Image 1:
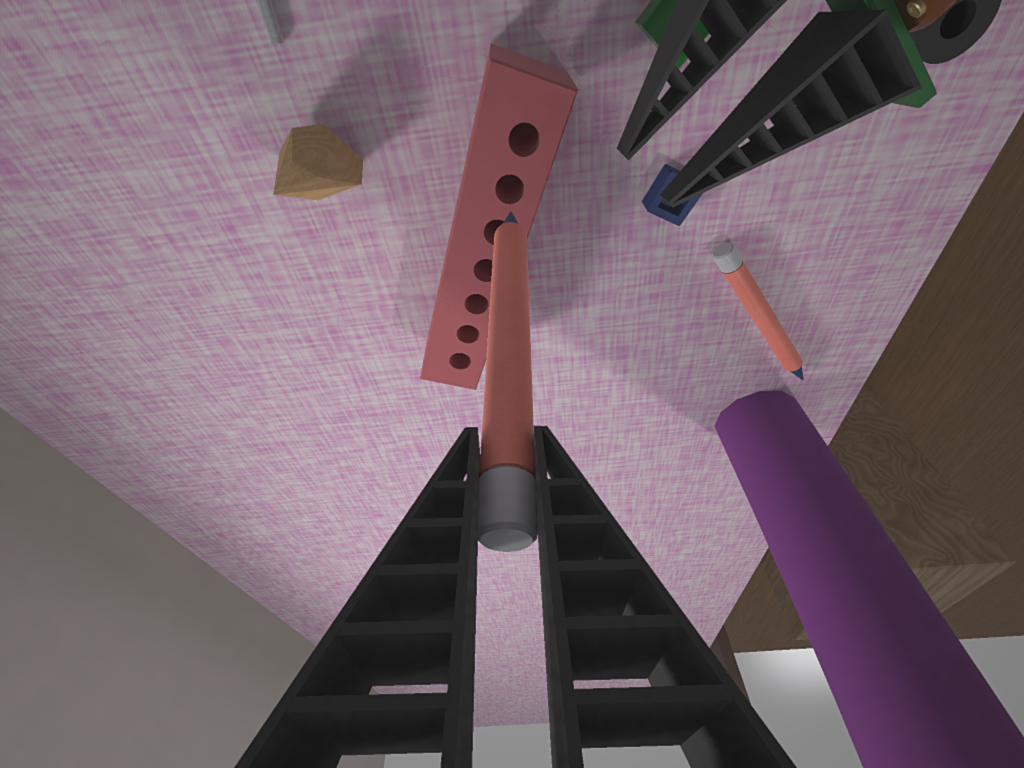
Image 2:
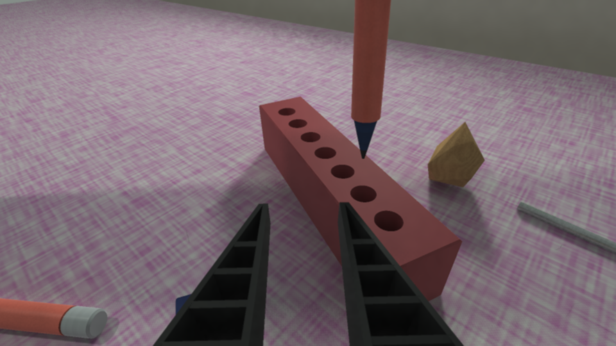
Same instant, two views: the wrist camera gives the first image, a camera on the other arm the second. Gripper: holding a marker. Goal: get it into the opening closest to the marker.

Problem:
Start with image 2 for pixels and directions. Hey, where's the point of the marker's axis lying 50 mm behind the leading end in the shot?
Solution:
(370, 41)
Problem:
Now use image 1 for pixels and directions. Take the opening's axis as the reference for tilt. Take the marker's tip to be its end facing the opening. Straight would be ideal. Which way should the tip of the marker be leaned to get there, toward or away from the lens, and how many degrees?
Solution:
Away from the lens, 3°
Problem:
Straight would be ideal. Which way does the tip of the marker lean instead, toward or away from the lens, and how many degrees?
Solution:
Toward the lens, 3°
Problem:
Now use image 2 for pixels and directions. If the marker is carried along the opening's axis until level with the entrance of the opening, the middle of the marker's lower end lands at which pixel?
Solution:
(360, 191)
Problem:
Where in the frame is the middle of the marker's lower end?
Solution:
(363, 158)
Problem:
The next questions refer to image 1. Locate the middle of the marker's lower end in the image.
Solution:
(510, 212)
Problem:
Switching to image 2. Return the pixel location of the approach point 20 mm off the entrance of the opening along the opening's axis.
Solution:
(366, 159)
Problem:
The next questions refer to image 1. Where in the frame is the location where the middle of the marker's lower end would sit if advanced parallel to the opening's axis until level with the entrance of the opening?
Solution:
(509, 194)
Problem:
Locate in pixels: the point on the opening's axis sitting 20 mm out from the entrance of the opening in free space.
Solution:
(510, 207)
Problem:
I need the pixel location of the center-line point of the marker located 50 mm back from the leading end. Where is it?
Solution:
(509, 282)
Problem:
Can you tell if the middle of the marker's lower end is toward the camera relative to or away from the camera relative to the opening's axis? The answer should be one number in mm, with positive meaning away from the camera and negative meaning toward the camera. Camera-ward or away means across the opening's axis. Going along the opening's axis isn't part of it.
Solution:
2
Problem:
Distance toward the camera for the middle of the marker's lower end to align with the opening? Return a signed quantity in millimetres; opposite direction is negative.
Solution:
2
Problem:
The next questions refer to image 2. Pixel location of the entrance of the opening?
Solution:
(363, 193)
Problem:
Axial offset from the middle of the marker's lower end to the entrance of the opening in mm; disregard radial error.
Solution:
20 mm
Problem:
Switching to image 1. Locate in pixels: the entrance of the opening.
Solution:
(509, 189)
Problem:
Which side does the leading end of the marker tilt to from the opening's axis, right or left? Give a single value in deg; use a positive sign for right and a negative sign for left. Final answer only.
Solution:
2
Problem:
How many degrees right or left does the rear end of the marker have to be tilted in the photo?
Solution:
2° right.
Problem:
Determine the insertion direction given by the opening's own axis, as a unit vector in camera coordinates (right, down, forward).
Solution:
[-0.02, -0.69, 0.73]
